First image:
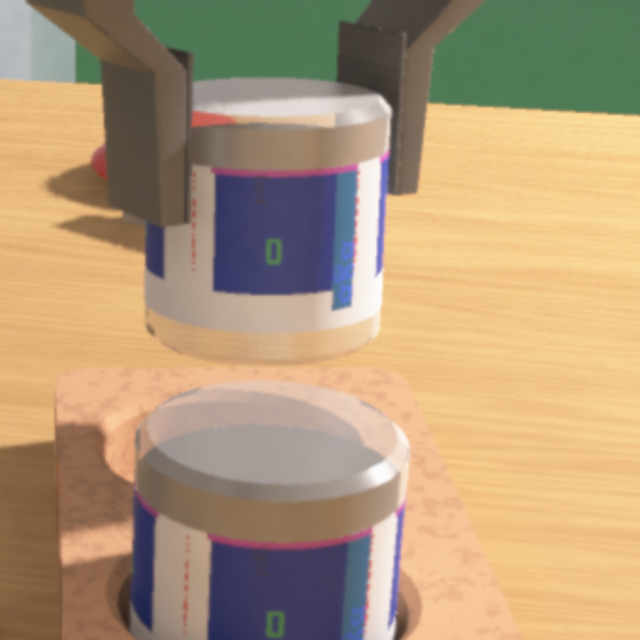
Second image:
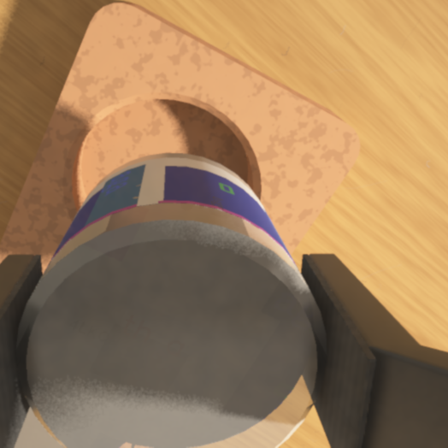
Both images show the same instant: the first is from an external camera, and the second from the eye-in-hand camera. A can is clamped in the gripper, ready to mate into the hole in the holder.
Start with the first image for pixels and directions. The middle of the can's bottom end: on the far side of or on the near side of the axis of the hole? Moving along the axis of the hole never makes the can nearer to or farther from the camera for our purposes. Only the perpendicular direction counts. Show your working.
The first image: leading end at (260,334), hole at (229,442)
The second image: leading end at (172,247), hole at (161,193)
Let g be the gap along the axis, d the offset away from the first image's camera, and s the offset to the right in the first image
s ≈ 5.2 mm
In the first image it looks 21.3 mm out along the axis: 0.91 g + 0.42 d = 21.3
In the second image it looks 12.1 mm out along the axis: 0.37 g - 0.84 d + 0.4 s = 12.1
Solving: g = 24.0 mm, d = -1.3 mm
Answer: near side

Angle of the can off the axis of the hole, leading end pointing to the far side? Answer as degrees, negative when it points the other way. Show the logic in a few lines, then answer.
Leading end at (260,334)
30 mm back along its center line: (265,182)
If it were straight, that would be at (268,186)
The difference has a component of 4.2 px to the far side
At about 1.6 px/mm, that's 4.2 / 1.6 = 2.6 mm
Its back end leans asin(2.6 / 30) = 5° that way, so its leading end points to the near side
Answer: -5
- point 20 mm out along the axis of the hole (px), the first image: (233,350)
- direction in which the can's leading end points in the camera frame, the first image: [0.01, 0.94, 0.34]
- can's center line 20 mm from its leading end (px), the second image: (172,287)
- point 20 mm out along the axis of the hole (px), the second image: (157,224)
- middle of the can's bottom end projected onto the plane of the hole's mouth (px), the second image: (174,206)
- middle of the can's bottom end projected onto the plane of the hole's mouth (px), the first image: (255,446)

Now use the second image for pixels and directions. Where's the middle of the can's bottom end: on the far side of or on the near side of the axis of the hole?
far side

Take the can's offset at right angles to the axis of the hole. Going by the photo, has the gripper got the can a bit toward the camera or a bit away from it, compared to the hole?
A bit away from the camera, 3.6 mm.

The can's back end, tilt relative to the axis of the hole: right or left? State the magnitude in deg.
1 degree right

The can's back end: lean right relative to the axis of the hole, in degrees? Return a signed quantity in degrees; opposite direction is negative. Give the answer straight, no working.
1
